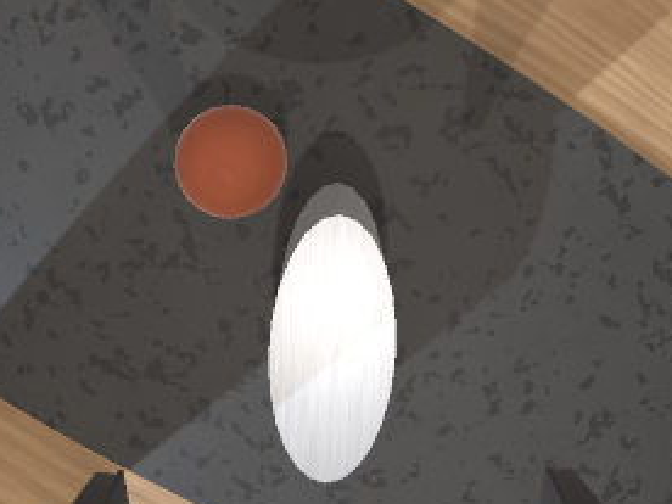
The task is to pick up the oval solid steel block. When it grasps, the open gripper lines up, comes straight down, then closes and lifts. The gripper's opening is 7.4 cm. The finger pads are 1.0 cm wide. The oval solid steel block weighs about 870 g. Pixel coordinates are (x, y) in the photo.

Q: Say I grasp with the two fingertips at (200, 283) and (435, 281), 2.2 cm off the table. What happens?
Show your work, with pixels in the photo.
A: Way in: clear.
The fingers overlap it by 2.2 cm from their tips.
Width at the pads: 3.4 cm
Once gripped, the pads press on it about 10° from head-on.
Weight: about 870 g
Center of mass: (331, 330), 1.7 cm horizontally from the middle of where it's gripped
The pads can hold that.
Answer: It's held firmly, and lifts cleanly.
